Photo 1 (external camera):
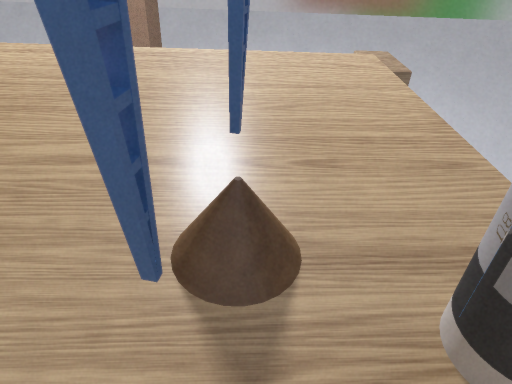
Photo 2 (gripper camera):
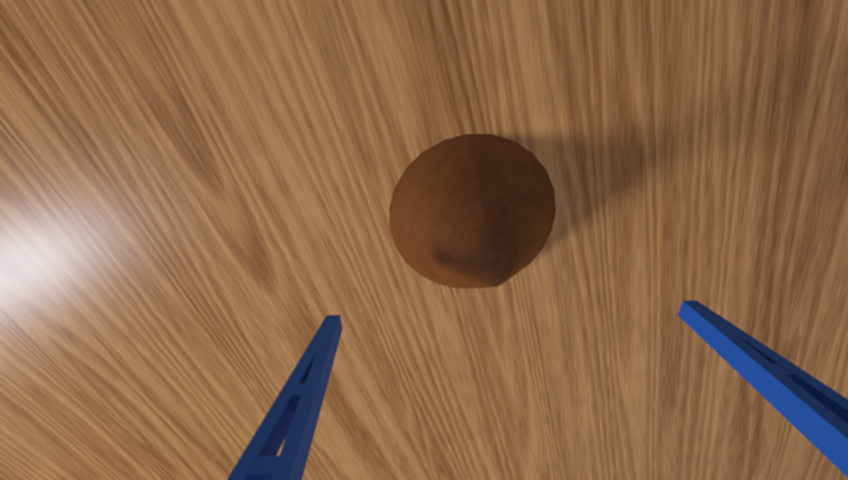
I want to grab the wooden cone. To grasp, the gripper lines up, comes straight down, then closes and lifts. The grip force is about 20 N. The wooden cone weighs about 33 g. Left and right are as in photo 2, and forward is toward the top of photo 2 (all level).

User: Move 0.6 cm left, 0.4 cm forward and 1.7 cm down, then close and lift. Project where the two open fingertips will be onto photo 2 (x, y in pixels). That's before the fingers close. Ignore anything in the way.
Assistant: (332, 280) and (633, 268)

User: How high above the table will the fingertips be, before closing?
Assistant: 2.7 cm

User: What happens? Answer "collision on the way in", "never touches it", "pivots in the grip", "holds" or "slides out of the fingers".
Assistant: slides out of the fingers

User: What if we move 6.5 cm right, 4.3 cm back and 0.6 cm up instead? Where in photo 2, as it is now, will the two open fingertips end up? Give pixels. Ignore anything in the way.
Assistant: (539, 430) and (834, 417)

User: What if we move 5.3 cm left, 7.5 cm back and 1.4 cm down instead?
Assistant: (242, 440) and (481, 430)
